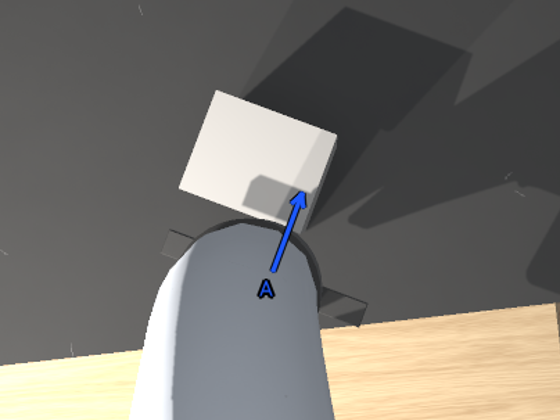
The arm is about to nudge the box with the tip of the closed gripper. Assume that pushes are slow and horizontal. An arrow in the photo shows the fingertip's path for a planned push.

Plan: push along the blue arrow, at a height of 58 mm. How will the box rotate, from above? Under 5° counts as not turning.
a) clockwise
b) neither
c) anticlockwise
c
